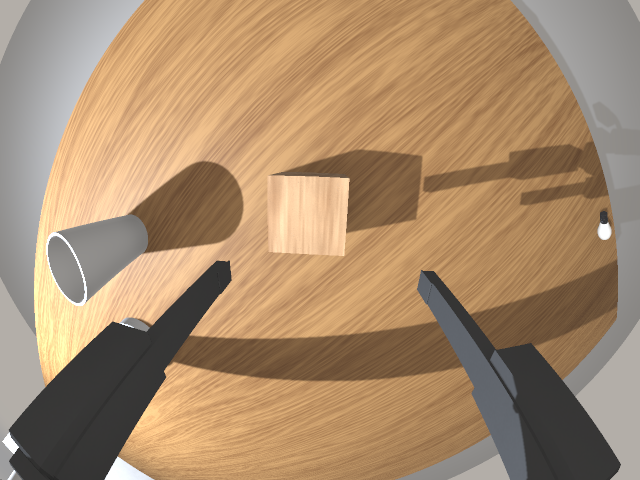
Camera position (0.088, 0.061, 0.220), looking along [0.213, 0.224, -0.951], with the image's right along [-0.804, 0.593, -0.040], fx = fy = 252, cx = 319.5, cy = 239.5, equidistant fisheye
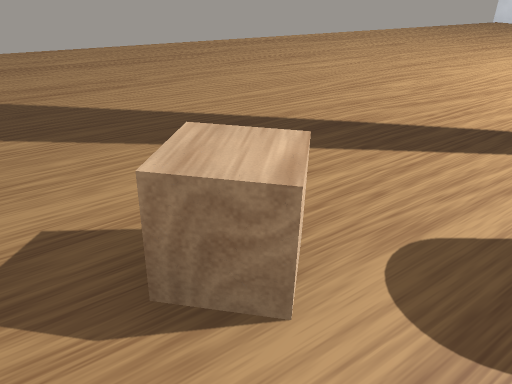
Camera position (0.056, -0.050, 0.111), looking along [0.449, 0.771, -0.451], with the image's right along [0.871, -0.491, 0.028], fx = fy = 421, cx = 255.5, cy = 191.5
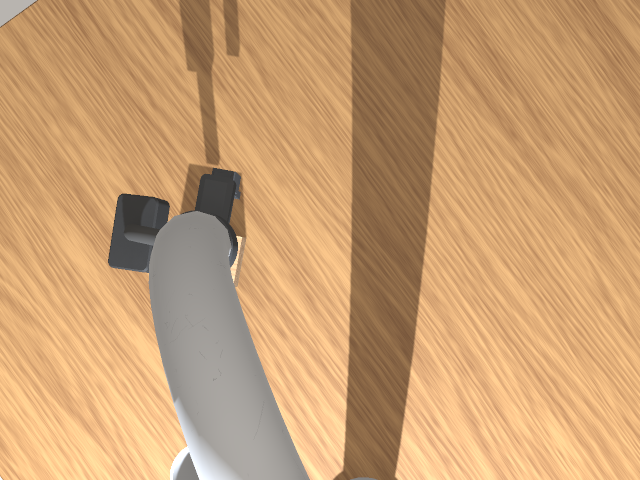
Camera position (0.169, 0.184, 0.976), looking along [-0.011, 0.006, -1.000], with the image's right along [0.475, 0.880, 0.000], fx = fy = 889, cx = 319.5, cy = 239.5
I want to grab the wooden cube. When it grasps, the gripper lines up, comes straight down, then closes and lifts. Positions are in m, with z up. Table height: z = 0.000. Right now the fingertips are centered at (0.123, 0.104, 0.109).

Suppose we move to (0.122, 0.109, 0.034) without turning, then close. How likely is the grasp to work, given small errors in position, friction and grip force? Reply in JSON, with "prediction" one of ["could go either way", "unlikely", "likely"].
{"prediction": "likely"}

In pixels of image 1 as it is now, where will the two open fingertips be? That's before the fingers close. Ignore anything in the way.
(269, 235) and (391, 241)

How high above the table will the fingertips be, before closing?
0.034 m

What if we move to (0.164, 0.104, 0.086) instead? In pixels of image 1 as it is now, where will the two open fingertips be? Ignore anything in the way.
(202, 287) and (349, 299)

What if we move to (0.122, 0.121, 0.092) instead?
(260, 279) and (422, 286)
